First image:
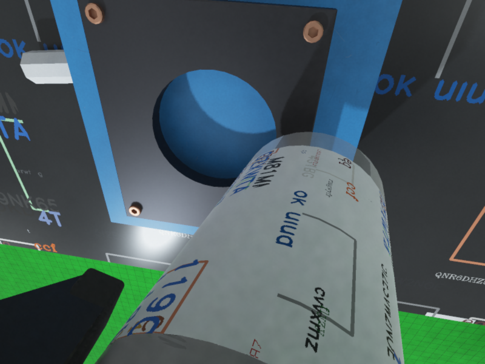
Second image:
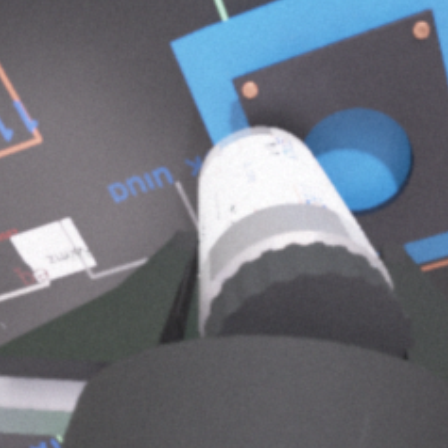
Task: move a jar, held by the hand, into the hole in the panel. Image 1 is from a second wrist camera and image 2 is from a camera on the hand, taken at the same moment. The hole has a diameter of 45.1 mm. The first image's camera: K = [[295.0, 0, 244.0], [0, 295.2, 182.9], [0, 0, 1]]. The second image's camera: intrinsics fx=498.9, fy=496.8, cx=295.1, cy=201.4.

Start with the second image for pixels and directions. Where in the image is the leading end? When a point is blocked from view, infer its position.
(259, 183)
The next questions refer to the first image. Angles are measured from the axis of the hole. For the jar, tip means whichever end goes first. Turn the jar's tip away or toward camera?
toward
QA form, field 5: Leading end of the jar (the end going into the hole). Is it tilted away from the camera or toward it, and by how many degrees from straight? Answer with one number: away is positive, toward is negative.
3°
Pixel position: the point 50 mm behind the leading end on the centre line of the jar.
(269, 329)
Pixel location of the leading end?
(309, 194)
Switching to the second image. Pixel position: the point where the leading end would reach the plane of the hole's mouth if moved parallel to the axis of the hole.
(262, 170)
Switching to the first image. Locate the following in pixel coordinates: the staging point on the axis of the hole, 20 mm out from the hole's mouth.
(196, 163)
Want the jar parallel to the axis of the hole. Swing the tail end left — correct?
no
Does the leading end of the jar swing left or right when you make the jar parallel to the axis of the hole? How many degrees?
left, 11 degrees
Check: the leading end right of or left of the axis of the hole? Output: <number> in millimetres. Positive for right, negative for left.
+36.4
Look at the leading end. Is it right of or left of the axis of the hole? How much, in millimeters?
right, 36.4 mm
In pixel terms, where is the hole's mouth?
(213, 135)
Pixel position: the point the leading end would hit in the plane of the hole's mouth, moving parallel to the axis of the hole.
(308, 171)
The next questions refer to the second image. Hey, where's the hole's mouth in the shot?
(356, 164)
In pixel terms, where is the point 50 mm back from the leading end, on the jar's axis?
(278, 248)
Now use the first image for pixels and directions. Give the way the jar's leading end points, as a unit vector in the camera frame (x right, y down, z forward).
[0.33, -0.47, 0.82]
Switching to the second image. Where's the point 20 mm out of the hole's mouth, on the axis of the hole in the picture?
(361, 183)
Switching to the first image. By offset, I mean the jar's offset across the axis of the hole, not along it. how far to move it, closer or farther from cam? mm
closer, 5.7 mm
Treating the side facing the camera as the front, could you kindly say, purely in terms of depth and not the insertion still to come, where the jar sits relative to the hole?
Behind it
